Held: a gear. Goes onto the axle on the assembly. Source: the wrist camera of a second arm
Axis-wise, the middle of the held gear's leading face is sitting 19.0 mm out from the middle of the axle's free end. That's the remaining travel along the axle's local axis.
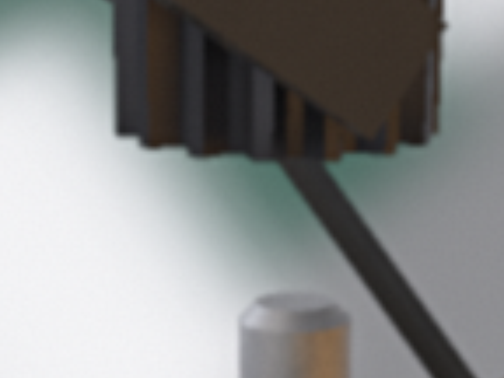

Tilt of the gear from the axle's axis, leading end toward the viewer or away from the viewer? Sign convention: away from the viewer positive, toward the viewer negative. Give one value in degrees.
+4
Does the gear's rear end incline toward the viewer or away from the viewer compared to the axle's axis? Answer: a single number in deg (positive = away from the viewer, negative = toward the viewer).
-4
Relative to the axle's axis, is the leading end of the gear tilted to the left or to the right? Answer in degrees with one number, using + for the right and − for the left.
-1
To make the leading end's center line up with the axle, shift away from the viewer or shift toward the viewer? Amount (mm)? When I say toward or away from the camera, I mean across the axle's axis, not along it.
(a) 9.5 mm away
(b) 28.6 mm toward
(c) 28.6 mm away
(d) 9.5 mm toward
d
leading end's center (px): (276, 128)
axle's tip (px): (294, 301)
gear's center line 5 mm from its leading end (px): (276, 87)
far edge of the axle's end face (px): (294, 291)
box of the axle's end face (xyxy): [255, 292, 334, 310]
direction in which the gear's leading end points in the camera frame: [-0.02, 0.97, 0.25]
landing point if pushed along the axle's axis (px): (277, 282)
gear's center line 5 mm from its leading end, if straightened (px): (276, 86)
